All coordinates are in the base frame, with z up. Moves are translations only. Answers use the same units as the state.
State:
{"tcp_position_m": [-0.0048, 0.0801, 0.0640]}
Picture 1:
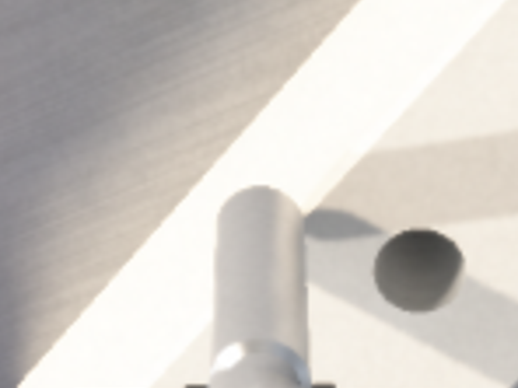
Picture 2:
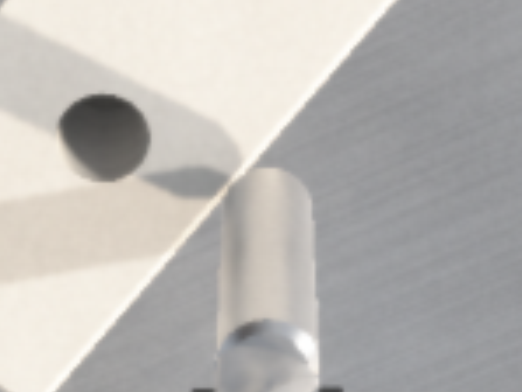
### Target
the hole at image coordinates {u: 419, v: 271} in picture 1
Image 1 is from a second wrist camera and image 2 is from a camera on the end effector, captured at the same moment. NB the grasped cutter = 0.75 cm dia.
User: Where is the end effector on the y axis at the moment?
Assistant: 0.0801 m

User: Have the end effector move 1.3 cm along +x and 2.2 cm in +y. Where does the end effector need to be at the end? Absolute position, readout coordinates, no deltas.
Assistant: [0.0082, 0.1021, 0.0640]
